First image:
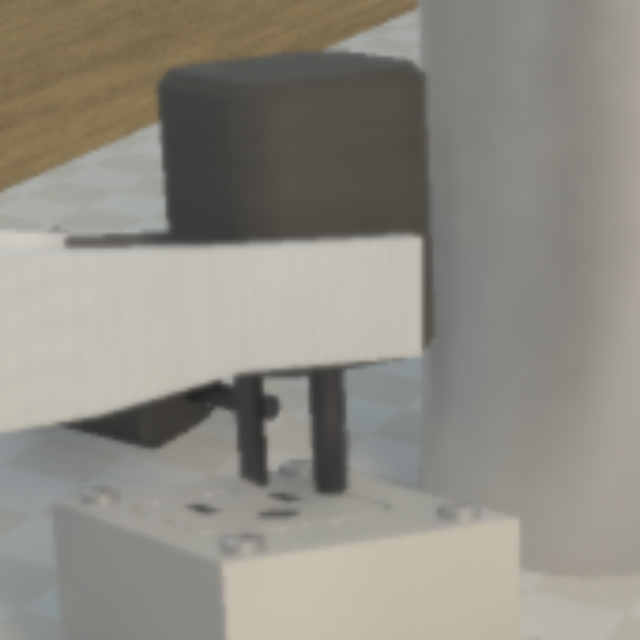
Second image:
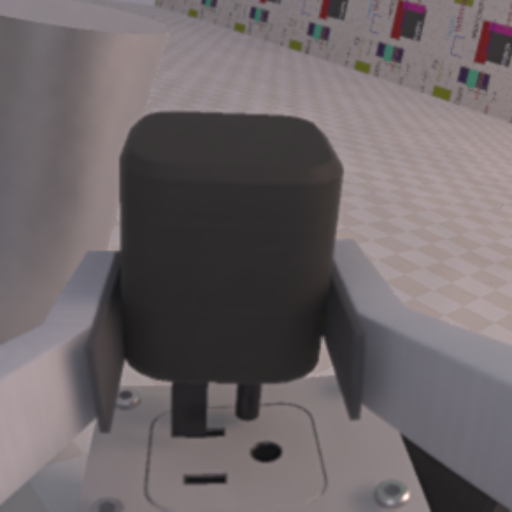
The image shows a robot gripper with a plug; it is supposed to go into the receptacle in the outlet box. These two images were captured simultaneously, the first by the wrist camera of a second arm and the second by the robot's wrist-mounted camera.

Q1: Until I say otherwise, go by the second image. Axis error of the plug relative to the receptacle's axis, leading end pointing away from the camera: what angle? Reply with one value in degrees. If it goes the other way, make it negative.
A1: 3
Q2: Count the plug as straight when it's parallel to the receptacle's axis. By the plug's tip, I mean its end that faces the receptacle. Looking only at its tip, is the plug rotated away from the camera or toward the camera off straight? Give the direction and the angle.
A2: Away from the camera, 3°
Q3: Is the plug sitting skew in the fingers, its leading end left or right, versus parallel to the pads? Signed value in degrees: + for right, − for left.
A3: -5
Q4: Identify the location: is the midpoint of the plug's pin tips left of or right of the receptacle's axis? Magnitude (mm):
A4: left, 2.8 mm
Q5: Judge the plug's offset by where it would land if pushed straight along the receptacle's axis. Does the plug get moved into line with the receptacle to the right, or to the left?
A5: right
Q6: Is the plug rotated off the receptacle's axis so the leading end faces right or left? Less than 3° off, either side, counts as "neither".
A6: left
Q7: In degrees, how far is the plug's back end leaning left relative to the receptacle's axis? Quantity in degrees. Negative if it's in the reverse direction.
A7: -5
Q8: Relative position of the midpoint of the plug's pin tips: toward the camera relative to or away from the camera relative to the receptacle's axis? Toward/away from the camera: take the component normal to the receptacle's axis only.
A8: away
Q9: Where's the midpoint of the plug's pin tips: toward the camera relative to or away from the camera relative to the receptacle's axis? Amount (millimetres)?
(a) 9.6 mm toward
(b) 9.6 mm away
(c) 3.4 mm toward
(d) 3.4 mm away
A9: b
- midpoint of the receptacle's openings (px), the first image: (259,507)
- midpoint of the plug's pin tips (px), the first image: (311,483)
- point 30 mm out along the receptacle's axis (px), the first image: (247,286)
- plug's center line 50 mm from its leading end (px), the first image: (291,116)
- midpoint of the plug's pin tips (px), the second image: (216,414)
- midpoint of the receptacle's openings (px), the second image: (233,453)
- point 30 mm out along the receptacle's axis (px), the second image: (226,318)
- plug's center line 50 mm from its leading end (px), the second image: (228,175)
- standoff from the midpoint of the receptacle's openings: 1.9 mm
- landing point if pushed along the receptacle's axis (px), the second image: (216,421)
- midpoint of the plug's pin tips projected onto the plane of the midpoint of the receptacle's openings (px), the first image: (312,496)
